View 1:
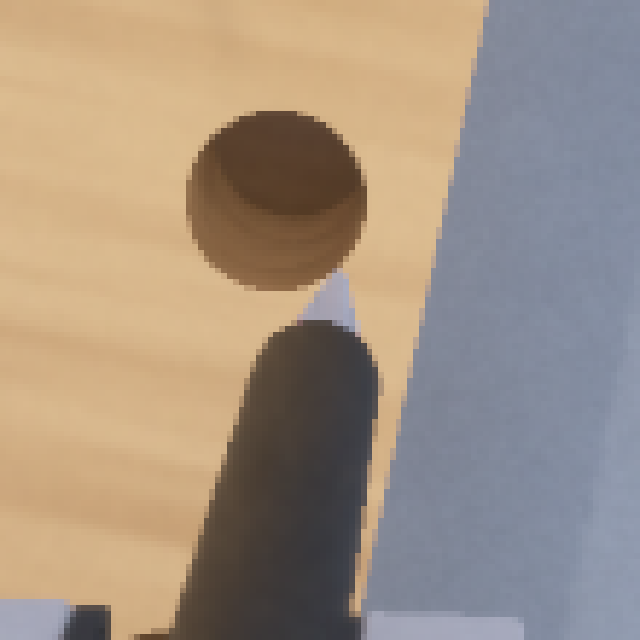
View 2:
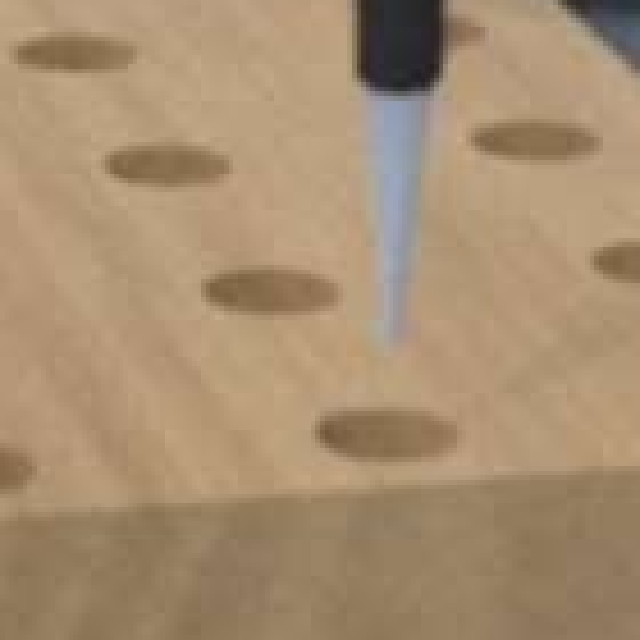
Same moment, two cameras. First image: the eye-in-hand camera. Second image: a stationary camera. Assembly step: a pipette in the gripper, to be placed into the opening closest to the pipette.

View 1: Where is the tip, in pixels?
(338, 279)

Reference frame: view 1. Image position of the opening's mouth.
(276, 200)

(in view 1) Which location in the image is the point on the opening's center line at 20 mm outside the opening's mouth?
(254, 277)

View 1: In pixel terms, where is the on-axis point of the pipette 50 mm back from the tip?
(274, 570)

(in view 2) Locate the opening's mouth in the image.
(388, 434)

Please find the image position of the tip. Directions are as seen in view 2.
(390, 340)

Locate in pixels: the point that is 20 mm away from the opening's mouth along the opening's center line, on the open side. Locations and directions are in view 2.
(395, 208)

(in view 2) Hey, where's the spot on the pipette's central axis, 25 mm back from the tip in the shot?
(399, 46)

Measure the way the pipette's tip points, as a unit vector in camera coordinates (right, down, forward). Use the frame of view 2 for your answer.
[-0.02, 0.88, 0.47]

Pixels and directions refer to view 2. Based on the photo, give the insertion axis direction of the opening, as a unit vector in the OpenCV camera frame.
[-0.02, 0.88, 0.48]

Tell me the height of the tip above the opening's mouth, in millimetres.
10 mm

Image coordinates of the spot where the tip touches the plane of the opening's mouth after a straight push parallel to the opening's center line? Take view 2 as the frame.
(386, 457)

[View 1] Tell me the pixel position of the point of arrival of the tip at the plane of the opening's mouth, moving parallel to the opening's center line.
(344, 239)

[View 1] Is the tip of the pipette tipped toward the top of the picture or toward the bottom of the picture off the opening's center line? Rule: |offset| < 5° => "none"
none

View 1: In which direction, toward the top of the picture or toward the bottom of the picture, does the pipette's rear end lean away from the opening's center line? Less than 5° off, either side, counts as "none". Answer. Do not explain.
none

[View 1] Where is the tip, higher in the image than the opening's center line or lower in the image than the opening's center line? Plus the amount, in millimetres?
lower, 3 mm

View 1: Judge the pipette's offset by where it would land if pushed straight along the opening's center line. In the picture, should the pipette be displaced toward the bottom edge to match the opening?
No

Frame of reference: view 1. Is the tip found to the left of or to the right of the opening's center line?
right

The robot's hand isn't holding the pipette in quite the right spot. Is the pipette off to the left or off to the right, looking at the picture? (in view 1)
It's off to the right.
